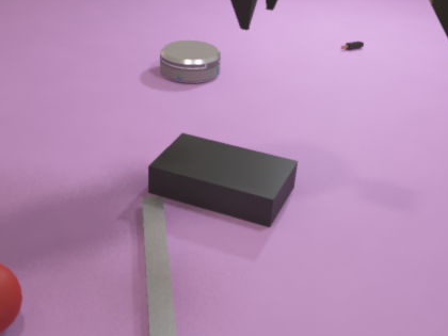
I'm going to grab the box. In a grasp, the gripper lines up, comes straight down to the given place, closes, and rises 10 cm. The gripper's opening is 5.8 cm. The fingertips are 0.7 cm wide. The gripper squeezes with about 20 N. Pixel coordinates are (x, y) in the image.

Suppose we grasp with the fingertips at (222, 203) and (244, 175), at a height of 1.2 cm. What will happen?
A finger hits the box on the way in.
